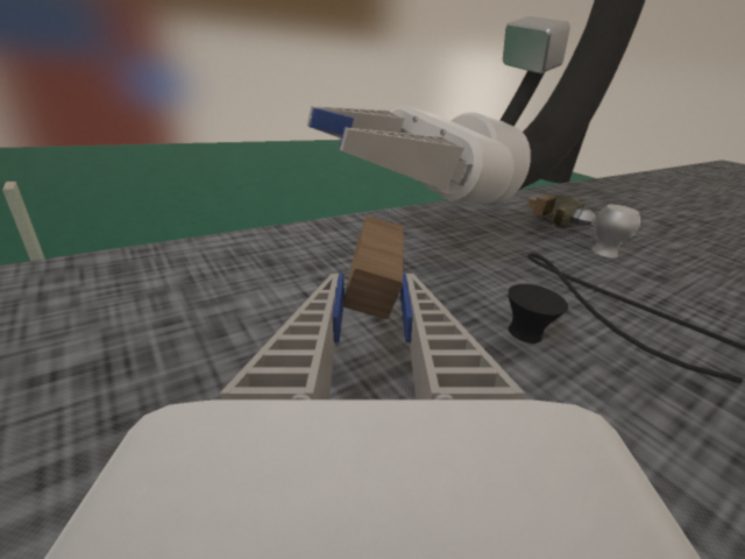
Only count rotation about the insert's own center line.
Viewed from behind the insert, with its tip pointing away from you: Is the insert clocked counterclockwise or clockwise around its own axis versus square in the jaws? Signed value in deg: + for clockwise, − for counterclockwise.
17.2
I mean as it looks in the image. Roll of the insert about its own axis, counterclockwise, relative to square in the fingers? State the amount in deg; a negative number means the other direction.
-17.2
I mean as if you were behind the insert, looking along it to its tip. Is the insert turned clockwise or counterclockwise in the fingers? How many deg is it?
17.2° clockwise
